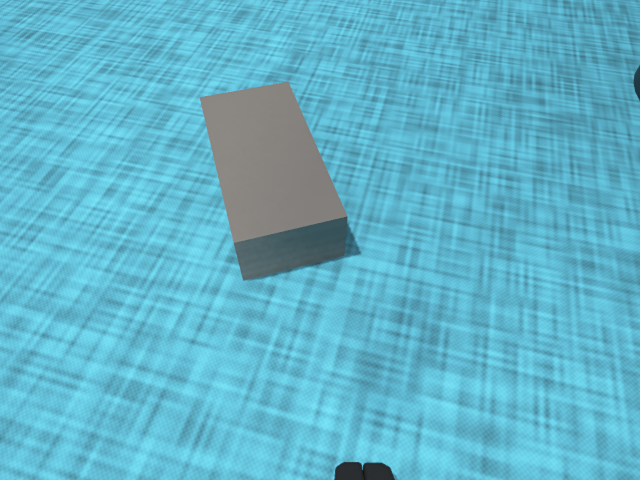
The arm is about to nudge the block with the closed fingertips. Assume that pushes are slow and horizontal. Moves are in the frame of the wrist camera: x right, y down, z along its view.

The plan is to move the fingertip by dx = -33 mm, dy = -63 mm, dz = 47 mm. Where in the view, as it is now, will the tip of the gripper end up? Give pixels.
(254, 218)

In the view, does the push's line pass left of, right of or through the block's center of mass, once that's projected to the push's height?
Left of it

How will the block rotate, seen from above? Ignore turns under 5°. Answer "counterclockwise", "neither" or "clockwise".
clockwise
